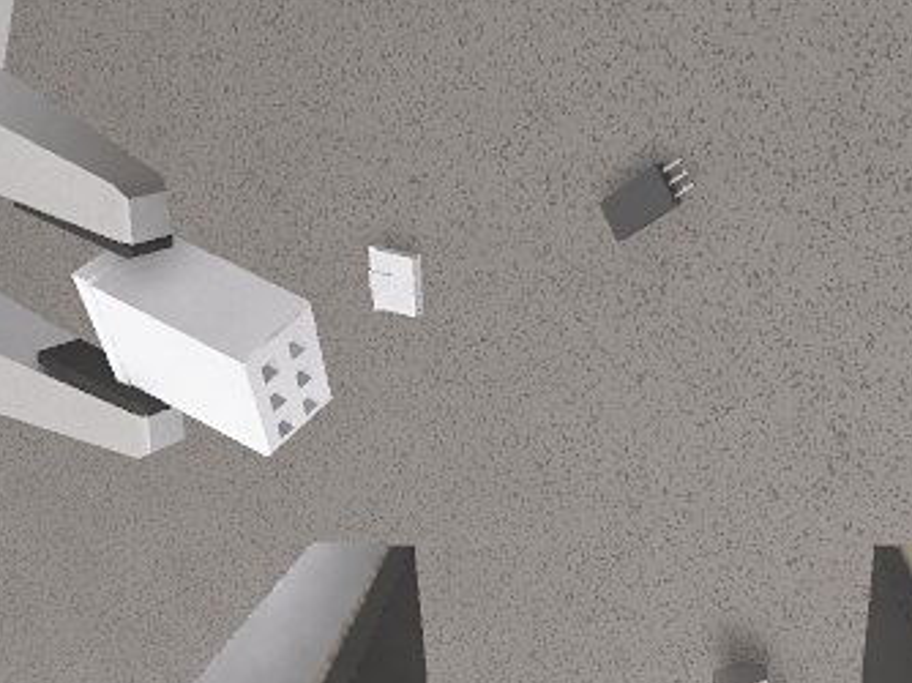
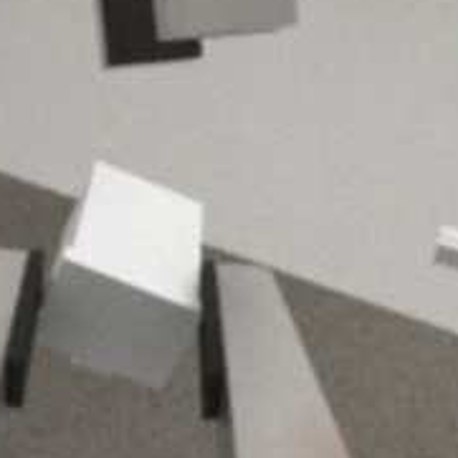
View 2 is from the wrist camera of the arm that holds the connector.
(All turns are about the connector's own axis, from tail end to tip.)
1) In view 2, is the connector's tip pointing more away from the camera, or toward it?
away
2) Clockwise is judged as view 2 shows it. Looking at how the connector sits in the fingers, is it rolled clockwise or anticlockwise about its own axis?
clockwise
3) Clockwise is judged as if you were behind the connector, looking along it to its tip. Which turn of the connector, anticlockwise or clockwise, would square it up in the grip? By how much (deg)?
anticlockwise, 19 deg
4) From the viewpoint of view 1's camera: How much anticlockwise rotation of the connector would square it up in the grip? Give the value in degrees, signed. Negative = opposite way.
-19
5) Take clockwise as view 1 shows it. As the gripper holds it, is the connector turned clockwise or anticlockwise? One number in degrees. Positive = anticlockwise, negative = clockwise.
19
